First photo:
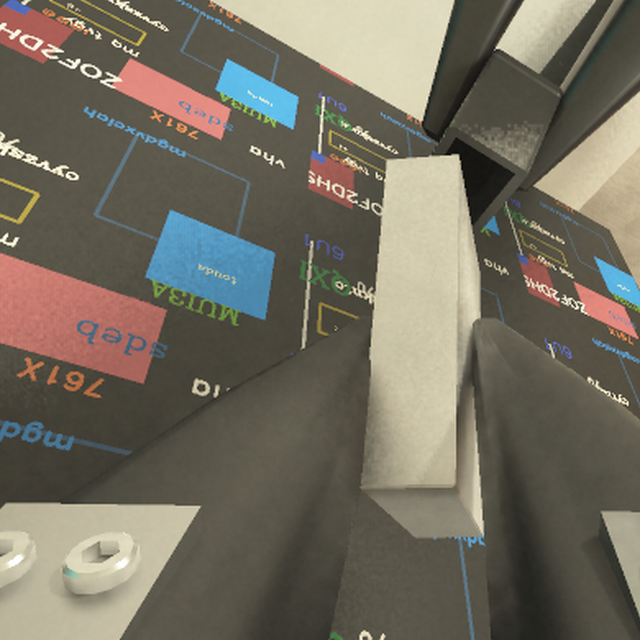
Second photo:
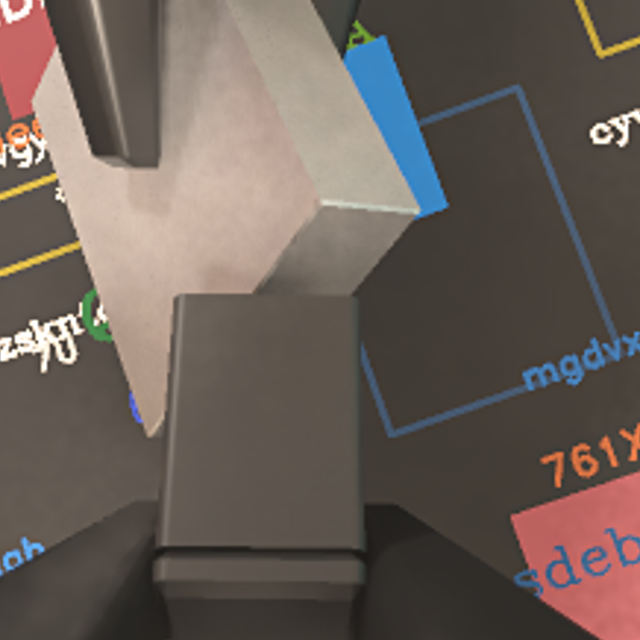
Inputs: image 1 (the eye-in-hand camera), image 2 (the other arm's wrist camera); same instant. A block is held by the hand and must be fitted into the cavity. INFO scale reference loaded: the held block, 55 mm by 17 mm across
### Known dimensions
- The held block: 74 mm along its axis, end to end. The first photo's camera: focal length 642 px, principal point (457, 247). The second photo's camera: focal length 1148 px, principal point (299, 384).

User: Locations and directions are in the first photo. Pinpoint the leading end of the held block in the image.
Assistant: (439, 222)

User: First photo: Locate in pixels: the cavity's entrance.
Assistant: (444, 213)

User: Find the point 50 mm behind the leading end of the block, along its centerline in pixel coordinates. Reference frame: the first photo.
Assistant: (434, 402)

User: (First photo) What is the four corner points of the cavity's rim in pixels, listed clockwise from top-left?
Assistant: (456, 136), (515, 173), (434, 272), (387, 244)

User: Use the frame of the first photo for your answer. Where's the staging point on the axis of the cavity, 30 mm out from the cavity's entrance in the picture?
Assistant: (402, 291)

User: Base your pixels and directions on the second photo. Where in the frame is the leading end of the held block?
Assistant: (274, 334)

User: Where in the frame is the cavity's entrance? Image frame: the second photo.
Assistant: (269, 411)

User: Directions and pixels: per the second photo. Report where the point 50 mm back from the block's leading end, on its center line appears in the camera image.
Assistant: (170, 90)

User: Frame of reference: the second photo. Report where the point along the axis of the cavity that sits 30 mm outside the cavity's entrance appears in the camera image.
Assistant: (273, 245)

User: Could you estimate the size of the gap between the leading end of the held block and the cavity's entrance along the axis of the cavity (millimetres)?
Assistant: 9.2 mm

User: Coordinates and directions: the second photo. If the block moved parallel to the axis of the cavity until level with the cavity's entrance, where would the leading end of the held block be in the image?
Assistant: (272, 389)

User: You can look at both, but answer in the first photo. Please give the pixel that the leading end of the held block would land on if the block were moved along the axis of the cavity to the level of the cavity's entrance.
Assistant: (451, 199)

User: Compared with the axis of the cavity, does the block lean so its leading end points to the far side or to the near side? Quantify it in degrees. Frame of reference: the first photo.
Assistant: Near side, 1°

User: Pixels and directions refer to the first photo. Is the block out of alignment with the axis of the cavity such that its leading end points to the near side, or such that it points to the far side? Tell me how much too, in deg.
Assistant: Near side, 1°

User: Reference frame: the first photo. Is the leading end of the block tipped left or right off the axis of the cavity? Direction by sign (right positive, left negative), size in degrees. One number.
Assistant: -21

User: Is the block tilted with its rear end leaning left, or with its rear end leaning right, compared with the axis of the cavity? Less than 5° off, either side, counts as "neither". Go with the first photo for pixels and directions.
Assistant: Right

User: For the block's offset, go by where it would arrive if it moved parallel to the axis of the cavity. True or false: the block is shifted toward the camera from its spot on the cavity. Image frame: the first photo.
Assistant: True

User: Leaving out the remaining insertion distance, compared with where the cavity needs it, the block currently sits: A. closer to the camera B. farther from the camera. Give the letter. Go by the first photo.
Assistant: A

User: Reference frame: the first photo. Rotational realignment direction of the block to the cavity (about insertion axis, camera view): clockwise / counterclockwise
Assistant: clockwise

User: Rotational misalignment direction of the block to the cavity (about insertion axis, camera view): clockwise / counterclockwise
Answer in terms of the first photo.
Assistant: counterclockwise

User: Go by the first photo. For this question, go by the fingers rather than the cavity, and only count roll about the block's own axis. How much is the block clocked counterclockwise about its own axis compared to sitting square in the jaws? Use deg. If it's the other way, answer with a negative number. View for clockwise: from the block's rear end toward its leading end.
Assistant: +8
